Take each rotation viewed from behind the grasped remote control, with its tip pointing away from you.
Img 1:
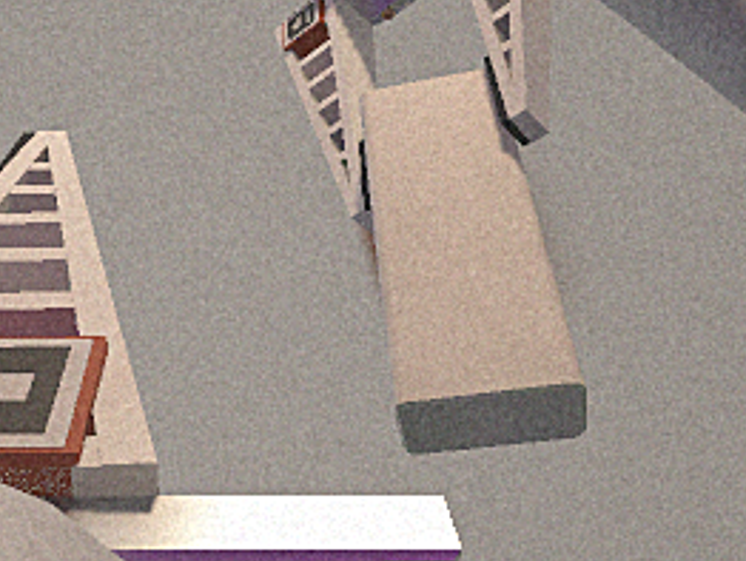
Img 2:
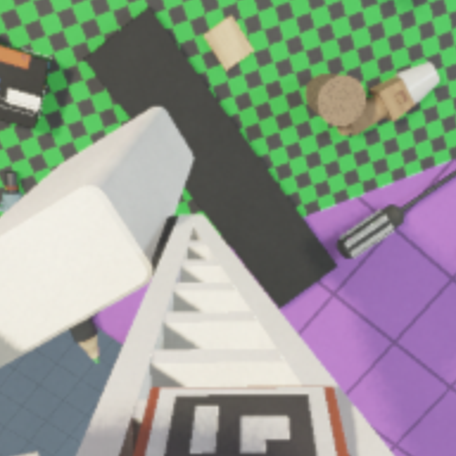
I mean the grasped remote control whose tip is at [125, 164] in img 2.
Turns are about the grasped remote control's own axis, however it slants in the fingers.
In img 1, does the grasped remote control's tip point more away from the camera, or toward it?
toward
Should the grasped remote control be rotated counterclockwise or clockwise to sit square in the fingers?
clockwise
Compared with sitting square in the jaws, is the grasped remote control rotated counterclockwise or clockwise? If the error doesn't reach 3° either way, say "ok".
counterclockwise
